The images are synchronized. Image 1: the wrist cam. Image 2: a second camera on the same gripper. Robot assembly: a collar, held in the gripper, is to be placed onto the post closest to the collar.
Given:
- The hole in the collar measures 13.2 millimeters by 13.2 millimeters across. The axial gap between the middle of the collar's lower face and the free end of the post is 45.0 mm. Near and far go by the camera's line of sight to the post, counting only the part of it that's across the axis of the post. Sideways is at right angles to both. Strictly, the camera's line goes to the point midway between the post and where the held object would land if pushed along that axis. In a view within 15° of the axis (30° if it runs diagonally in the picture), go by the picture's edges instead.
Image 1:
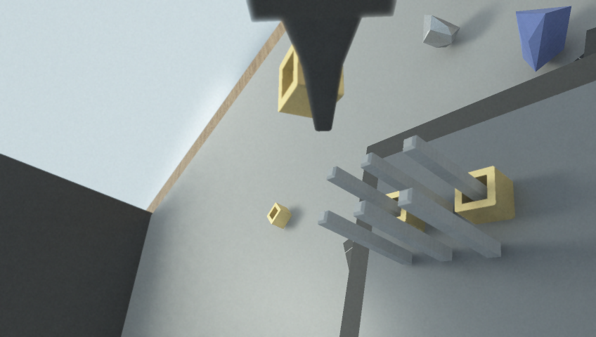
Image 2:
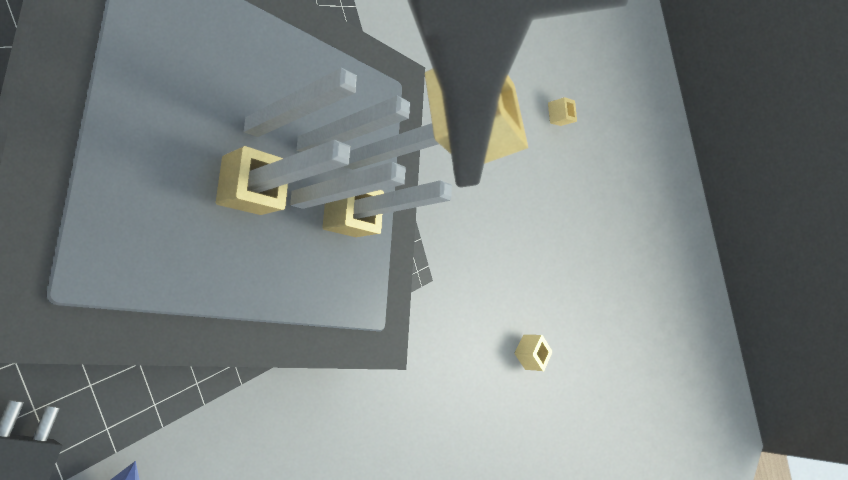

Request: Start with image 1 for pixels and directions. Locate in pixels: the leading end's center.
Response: (331, 84)
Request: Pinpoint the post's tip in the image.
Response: (407, 142)
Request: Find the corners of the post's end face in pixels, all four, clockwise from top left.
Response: (404, 139), (412, 136), (411, 145), (403, 148)
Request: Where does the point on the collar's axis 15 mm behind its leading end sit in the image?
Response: (293, 76)
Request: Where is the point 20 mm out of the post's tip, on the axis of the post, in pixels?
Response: (376, 119)
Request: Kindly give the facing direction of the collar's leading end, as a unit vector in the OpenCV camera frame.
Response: [0.94, 0.13, 0.33]
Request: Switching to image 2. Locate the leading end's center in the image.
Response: (446, 122)
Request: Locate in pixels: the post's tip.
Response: (343, 151)
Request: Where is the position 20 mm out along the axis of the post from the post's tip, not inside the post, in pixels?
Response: (384, 137)
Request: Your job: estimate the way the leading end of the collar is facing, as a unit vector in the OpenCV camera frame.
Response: [-0.87, 0.27, 0.41]
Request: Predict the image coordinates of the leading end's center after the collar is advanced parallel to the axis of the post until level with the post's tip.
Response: (343, 156)
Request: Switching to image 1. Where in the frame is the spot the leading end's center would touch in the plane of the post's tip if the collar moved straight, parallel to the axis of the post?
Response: (407, 139)
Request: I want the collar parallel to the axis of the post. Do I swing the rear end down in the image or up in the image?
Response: up
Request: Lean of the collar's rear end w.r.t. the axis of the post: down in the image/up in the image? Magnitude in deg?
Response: down, 20.9 deg
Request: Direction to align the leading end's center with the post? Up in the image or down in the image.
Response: down
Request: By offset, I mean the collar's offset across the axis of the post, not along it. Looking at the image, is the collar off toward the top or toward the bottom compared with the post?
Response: It's off toward the top of the image.
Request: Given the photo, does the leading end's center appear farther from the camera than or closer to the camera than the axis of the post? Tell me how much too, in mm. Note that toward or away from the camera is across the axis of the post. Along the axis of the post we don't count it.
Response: farther, 1.3 mm
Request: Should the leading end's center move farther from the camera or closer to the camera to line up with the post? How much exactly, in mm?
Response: closer, 1.3 mm
